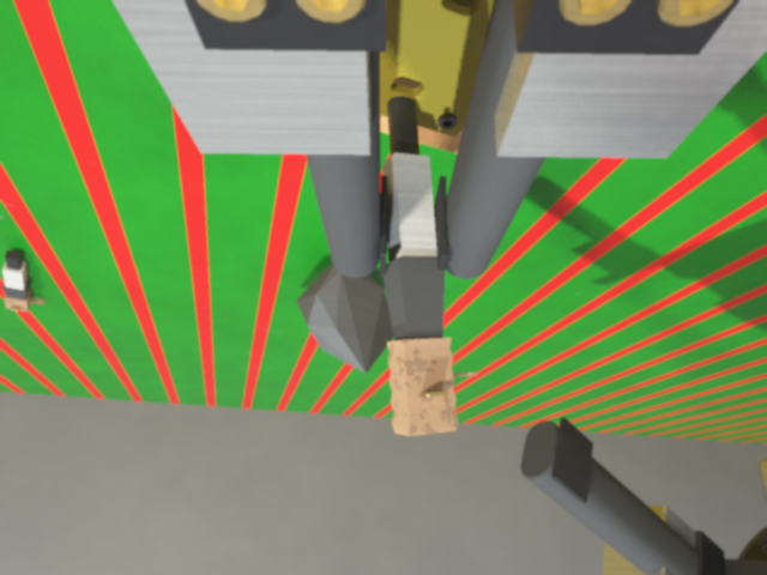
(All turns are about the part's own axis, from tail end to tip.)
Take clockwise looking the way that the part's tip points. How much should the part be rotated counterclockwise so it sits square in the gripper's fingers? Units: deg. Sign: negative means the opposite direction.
24

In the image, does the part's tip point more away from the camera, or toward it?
Away

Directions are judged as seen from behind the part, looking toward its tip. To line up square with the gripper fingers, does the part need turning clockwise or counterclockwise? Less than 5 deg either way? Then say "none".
Counterclockwise

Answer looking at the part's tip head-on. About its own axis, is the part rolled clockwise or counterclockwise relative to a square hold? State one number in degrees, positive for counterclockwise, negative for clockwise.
24

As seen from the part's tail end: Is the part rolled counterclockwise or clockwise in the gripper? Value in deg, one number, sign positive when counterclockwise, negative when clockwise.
-24
